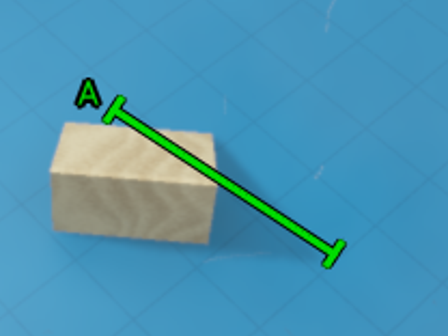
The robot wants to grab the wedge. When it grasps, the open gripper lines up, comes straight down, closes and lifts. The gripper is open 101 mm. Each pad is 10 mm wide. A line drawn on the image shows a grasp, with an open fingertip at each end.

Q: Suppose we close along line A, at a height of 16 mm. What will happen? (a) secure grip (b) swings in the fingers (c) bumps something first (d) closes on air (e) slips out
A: e
